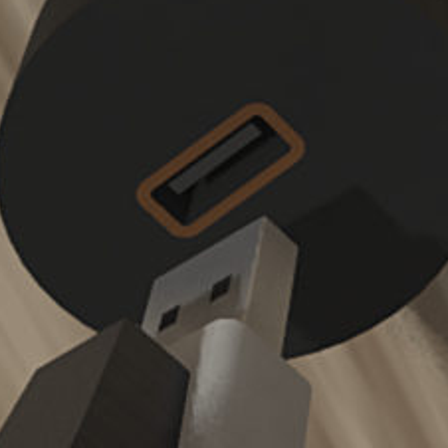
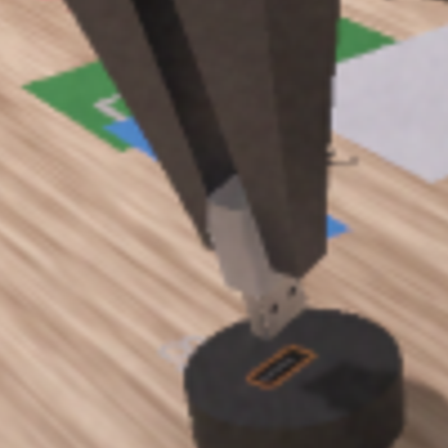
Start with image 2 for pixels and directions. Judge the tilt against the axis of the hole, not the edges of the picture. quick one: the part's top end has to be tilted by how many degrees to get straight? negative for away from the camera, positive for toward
-7°
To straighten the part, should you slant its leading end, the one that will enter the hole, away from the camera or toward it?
toward
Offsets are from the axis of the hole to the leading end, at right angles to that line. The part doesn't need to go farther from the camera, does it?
Yes, it does.
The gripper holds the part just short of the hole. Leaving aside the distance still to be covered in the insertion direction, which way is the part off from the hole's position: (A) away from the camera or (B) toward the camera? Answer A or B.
B
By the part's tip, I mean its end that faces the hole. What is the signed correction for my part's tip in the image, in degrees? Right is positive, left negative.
-6°
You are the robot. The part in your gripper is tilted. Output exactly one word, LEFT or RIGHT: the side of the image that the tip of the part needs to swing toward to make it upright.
LEFT
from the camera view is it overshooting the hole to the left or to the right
to the right
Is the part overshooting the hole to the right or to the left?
right
